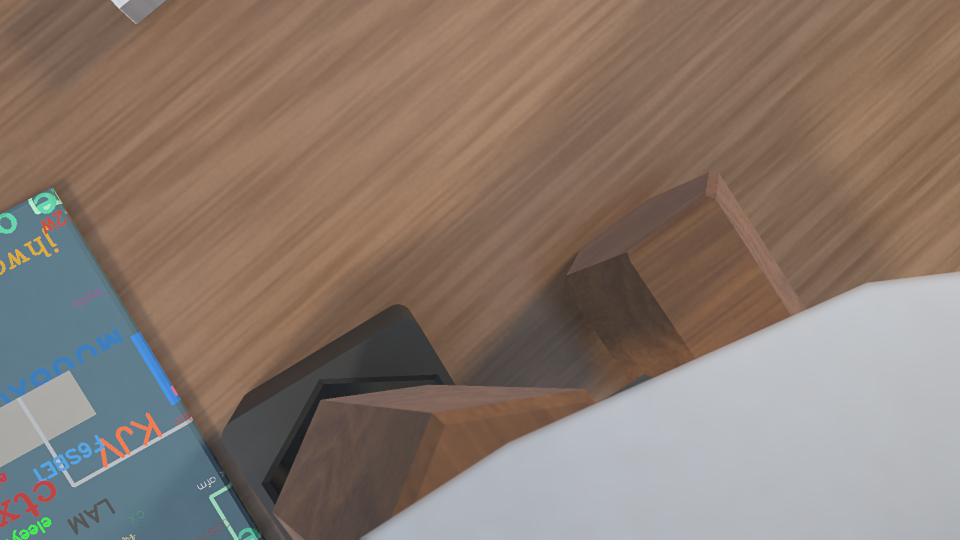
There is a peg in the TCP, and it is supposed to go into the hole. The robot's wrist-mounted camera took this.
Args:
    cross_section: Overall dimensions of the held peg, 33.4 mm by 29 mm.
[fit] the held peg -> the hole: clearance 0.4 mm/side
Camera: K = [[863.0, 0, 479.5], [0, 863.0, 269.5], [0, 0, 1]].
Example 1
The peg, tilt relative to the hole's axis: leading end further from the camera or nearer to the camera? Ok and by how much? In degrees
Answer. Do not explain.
Further, 8°
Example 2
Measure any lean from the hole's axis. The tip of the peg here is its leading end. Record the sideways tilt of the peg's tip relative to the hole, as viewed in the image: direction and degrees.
Left, 16°
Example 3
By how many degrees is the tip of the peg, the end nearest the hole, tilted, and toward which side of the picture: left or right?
16° to the left
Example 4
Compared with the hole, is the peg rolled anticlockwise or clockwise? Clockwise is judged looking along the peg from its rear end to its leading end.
Anticlockwise
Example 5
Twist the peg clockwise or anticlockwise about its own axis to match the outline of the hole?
Clockwise
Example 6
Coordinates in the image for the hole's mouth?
[381, 477]
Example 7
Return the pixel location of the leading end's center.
[384, 489]
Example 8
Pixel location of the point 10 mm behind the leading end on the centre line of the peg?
[405, 498]
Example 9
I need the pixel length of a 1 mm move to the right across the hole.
6.5
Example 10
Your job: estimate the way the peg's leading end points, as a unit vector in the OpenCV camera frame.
[-0.39, 0.11, 0.91]
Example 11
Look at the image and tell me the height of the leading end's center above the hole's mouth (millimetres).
7 mm
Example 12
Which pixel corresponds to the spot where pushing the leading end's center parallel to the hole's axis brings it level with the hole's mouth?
[382, 476]
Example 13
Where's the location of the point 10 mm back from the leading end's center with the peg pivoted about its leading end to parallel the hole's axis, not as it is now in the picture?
[387, 511]
